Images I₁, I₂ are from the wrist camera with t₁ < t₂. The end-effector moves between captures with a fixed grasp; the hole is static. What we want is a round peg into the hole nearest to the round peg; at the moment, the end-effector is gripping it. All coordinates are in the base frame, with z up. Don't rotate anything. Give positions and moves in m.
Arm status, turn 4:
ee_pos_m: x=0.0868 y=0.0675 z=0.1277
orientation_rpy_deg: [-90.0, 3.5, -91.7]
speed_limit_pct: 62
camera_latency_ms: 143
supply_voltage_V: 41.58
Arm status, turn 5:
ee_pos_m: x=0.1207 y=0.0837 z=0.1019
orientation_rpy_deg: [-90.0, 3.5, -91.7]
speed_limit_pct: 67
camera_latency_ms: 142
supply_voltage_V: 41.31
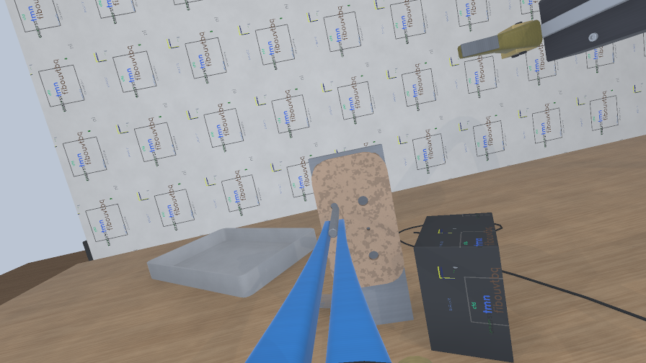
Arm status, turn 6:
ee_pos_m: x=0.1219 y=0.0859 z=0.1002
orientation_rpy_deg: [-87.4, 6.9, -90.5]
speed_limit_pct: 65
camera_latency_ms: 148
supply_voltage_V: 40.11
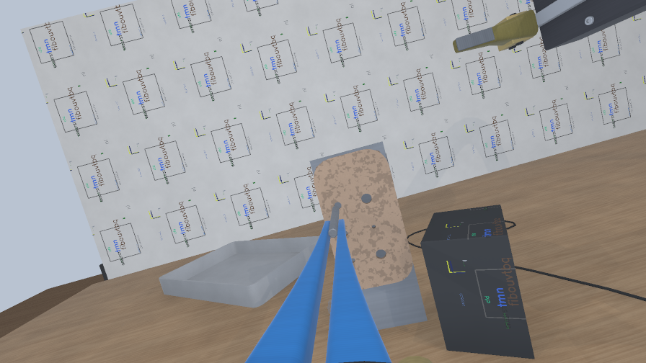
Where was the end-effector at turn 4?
x=0.0868 y=0.0675 z=0.1277
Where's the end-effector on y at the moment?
0.0859 m
